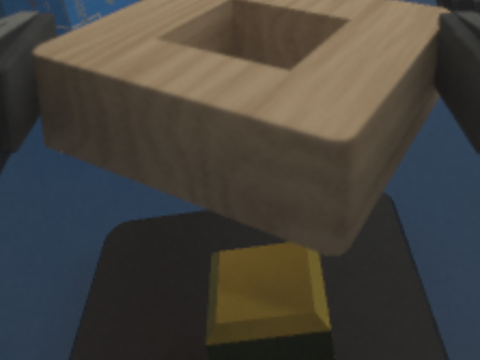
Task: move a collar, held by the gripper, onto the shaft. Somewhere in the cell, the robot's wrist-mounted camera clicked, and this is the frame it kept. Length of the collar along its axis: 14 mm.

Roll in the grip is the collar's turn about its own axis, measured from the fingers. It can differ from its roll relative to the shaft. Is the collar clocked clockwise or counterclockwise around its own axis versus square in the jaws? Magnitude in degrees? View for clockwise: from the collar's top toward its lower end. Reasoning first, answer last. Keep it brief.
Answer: Across its lower end, its midline runs from (139, 82) to (404, 158)
Square in the fingers, that would run from (108, 115) to (405, 116)
So it's rolled about 30° clockwise
Answer: 30 degrees clockwise
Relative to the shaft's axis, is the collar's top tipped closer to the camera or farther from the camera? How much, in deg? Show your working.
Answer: Lower end at (256, 116)
10 mm back along its center line: (256, 56)
If it were straight, that would be at (245, 57)
The difference has a component of 0.2 px farther from the camera
At about 2.87 px/mm, that's 0.2 / 2.87 = 0.1 mm
Its top leans asin(0.1 / 10) = 1° that way, so its lower end points closer to the camera
Answer: 1 degree farther
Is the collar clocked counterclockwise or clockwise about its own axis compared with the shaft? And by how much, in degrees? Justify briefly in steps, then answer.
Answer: Across its lower end, its midline runs from (139, 82) to (404, 158)
Matched to the shaft, that would run from (108, 115) to (405, 116)
So it's rolled about 30° clockwise
Answer: 30 degrees clockwise
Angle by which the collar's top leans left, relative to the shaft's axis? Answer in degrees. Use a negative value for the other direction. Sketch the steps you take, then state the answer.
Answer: Lower end at (256, 116)
10 mm back along its center line: (256, 56)
If it were straight, that would be at (245, 57)
The difference has a component of 11.3 px right
At about 6.72 px/mm, that's 11.3 / 6.72 = 1.7 mm
Its top leans asin(1.7 / 10) = 10° that way, so its lower end points left
Answer: -10
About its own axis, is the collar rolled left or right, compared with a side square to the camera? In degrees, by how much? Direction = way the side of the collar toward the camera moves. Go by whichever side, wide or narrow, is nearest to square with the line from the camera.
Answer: 29 degrees left
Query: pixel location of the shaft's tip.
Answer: (263, 279)
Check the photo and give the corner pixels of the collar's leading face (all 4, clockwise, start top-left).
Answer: (36, 144), (212, 38), (444, 91), (341, 263)
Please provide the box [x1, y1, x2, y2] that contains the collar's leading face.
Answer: [36, 38, 444, 263]
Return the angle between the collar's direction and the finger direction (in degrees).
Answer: 90
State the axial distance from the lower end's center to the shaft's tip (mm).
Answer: 32.6
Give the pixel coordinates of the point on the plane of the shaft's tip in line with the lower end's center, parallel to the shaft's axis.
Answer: (286, 279)
